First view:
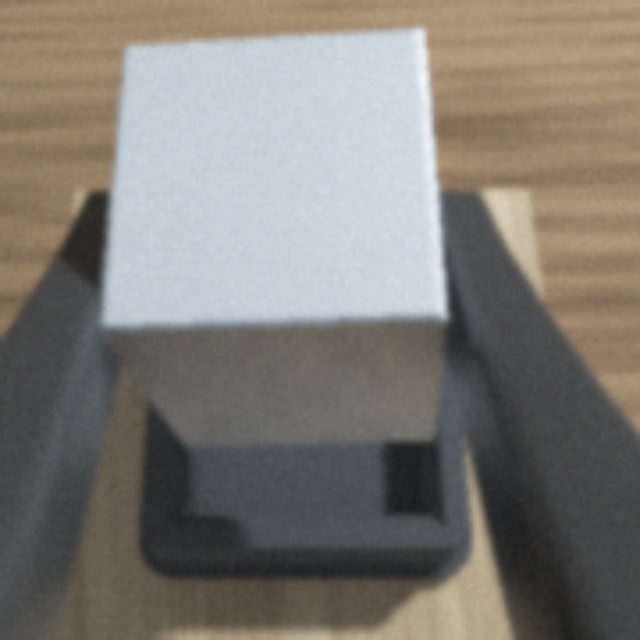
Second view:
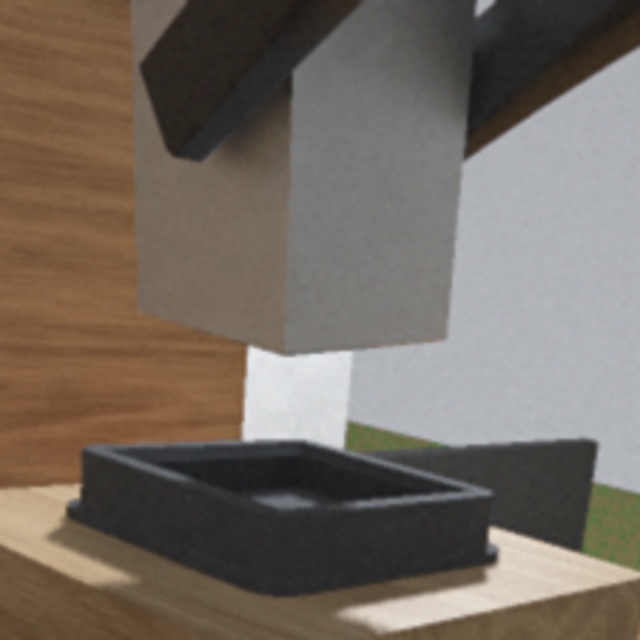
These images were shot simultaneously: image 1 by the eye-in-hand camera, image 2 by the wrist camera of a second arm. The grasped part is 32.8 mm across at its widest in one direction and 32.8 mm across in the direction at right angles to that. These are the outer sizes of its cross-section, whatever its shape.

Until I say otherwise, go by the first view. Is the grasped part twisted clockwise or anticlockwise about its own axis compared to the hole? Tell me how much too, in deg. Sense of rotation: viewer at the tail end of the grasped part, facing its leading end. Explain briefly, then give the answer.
Across its leading end, its midline runs from [195, 330] to [421, 321]
Matched to the hole, that would run from [195, 330] to [421, 321]
So it's rolled about 0°
=> 0°

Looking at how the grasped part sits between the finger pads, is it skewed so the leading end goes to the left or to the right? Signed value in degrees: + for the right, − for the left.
6

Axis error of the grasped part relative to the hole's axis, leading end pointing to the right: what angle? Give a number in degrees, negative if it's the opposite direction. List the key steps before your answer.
Leading end at [307, 326]
30 mm back along its center line: [286, 239]
If it were straight, that would be at [312, 227]
The difference has a component of 25.0 px to the left
At about 8.65 px/mm, that's 25.0 / 8.65 = 2.9 mm
Its tail end leans asin(2.9 / 30) = 6° that way, so its leading end points to the right
=> 6

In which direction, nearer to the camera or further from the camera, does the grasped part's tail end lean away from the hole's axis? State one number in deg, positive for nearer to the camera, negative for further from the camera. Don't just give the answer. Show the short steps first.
If it were straight, the grasped part would be seen about 22° from end-on
It's seen about 20° from end-on
Its tail end leans 22 - 20 = 2° nearer to the camera, so its leading end points further from the camera
=> 2

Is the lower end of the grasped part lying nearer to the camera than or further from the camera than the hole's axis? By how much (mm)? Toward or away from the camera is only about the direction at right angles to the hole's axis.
further, 2.2 mm

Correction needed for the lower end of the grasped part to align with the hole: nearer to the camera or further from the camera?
nearer
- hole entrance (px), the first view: [305, 391]
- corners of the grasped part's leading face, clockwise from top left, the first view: [199, 227], [414, 218], [429, 437], [190, 443]
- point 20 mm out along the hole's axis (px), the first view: [307, 344]
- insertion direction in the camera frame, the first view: [0.00, 0.53, 0.85]
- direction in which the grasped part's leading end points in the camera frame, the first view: [0.10, 0.49, 0.87]
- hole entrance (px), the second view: [292, 470]
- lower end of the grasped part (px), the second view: [294, 327]
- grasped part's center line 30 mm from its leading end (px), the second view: [301, 110]
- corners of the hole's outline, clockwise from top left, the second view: [122, 451], [301, 444], [457, 488], [282, 504]
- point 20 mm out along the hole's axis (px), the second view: [303, 339]
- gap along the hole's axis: 21.4 mm
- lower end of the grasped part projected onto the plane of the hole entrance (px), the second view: [283, 467]
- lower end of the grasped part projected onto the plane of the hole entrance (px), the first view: [305, 377]

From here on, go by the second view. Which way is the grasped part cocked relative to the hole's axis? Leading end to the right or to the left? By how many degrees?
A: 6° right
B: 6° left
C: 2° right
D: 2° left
C

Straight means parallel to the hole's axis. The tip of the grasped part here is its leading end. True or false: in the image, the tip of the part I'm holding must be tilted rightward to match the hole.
False
